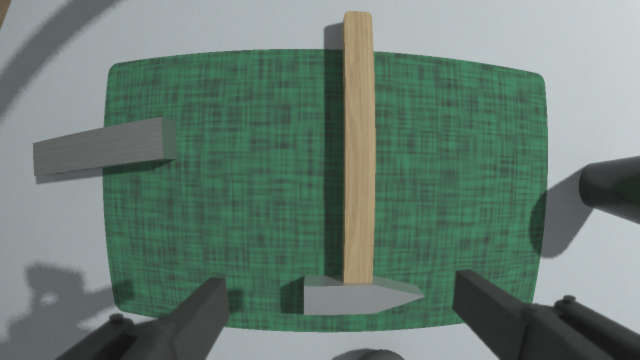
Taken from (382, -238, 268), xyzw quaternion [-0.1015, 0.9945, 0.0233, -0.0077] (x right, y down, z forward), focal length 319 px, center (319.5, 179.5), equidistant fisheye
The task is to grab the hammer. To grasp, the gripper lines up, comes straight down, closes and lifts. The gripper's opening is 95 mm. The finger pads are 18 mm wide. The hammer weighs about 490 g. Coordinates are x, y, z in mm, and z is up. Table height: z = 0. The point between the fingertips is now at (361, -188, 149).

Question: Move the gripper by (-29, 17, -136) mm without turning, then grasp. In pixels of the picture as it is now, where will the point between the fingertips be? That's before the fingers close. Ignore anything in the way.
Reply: (359, 256)

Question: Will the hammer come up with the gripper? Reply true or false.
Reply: true
